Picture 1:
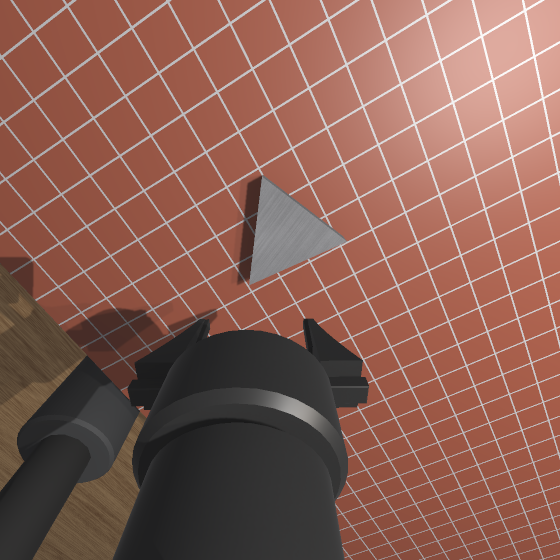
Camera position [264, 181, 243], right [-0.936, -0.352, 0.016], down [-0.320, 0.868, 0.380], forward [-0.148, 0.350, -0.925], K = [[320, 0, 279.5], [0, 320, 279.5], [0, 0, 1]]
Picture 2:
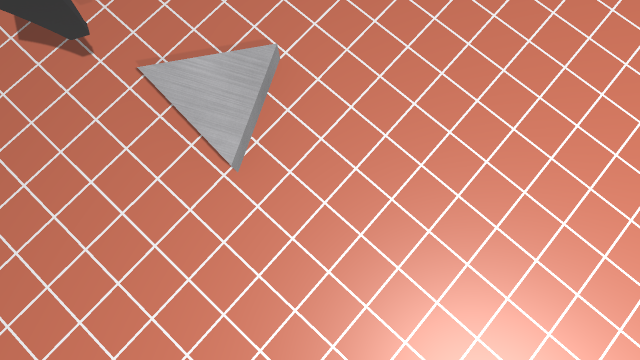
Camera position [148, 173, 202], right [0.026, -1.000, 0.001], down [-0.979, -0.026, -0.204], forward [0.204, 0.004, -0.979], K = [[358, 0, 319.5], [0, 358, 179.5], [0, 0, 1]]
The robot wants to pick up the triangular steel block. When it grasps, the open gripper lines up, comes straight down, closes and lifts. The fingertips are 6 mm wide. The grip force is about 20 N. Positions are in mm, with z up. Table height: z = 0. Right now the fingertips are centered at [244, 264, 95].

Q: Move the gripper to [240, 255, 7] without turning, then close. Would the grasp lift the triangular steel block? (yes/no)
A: no

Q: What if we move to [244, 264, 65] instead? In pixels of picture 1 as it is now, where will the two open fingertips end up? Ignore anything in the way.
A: [219, 299] and [299, 298]

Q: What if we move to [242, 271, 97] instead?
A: [209, 337] and [301, 336]
